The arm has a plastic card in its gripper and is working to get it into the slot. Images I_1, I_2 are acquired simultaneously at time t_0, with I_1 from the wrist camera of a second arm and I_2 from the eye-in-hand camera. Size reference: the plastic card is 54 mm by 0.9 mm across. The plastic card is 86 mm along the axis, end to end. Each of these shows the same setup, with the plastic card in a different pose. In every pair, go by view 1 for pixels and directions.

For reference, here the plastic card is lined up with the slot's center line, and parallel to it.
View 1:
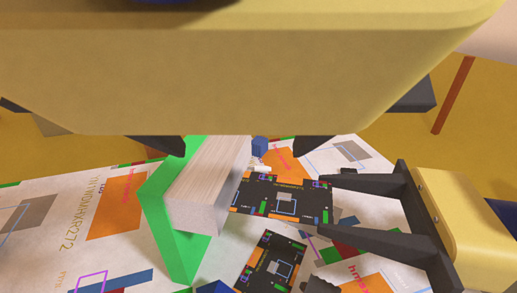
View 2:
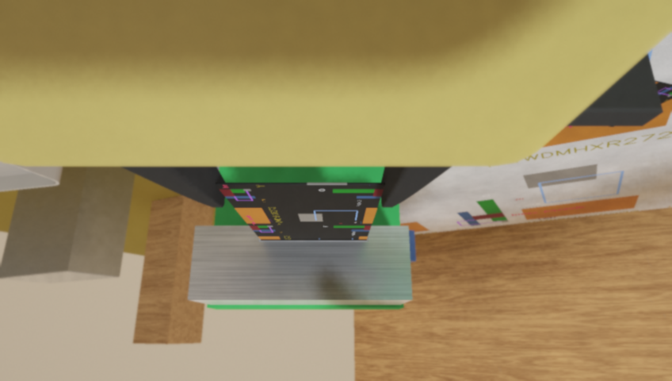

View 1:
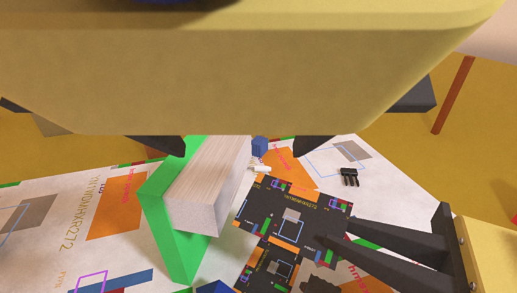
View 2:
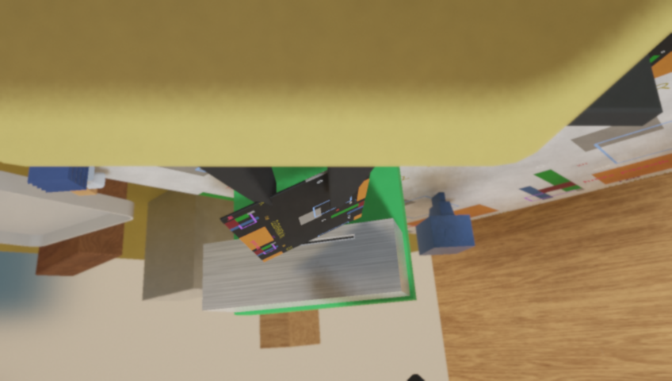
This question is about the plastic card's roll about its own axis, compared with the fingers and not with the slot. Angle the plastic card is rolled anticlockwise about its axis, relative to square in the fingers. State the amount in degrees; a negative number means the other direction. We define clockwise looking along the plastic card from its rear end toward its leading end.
+26
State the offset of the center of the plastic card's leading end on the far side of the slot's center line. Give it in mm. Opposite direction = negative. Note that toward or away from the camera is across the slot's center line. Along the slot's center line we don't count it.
-6.7
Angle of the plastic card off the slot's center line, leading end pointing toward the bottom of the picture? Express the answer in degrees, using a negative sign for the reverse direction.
-11
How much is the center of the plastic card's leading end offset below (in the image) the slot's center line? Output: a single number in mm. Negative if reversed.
+5.7
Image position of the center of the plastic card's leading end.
[246, 196]
